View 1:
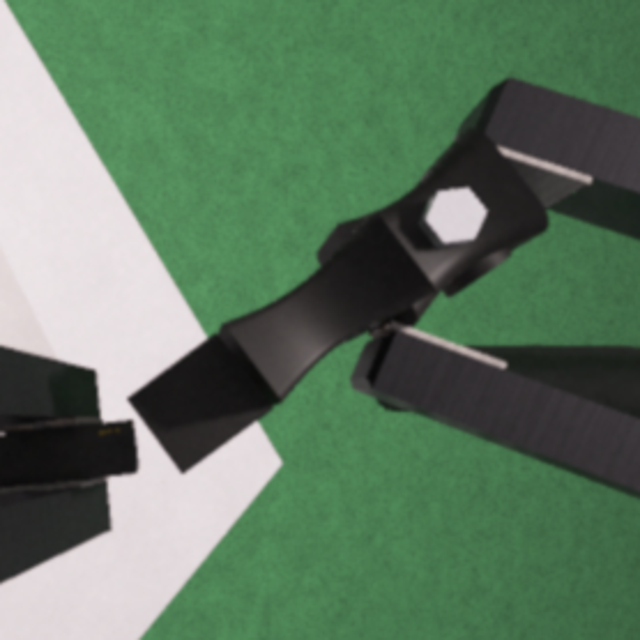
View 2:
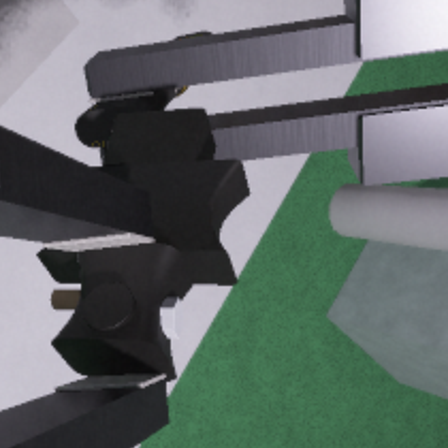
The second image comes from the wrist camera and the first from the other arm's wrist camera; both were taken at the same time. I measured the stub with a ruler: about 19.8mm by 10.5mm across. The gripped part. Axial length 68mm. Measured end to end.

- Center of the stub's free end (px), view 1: (134, 445)
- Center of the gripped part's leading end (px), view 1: (154, 438)
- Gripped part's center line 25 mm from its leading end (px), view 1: (271, 352)
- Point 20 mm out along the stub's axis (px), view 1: (235, 434)
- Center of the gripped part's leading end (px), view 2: (166, 130)
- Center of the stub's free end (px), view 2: (107, 127)
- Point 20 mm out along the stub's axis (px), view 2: (82, 149)
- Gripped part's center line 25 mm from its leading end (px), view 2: (149, 204)
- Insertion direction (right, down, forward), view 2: [0.27, -0.49, 0.83]
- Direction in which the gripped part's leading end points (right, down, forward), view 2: [0.18, -0.86, 0.48]
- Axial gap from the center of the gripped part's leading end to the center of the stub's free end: 4.9 mm
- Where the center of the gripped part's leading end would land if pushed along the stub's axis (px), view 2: (170, 125)
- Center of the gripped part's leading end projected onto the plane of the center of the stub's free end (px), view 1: (127, 441)
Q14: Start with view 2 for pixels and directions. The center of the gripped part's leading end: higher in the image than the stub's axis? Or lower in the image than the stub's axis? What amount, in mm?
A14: 2.1 mm higher
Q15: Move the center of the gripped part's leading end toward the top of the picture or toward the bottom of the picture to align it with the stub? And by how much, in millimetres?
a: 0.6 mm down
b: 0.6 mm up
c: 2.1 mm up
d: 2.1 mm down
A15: d
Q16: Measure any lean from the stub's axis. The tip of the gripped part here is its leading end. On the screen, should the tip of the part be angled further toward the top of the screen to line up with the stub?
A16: No
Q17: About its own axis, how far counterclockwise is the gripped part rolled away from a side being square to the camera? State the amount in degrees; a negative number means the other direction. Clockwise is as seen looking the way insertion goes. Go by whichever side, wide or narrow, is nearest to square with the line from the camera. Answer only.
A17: 24
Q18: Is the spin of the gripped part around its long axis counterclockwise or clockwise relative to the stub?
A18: Clockwise
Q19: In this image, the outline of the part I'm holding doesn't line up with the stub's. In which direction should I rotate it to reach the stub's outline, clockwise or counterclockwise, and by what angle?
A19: Counterclockwise, 4°.
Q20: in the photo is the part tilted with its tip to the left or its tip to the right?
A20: left
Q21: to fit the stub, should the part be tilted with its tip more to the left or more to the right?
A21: right
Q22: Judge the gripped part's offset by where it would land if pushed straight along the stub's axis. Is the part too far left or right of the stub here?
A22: right
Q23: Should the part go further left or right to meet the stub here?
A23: left
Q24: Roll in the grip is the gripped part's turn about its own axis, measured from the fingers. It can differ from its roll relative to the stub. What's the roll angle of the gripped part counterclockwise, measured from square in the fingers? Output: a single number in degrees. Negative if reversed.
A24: -11
